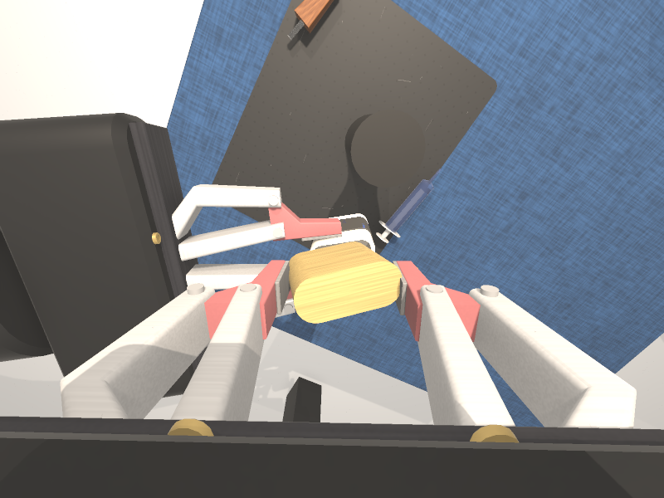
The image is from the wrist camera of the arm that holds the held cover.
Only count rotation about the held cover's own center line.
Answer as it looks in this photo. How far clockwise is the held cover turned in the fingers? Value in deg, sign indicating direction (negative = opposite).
-9

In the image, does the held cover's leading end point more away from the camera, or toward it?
away
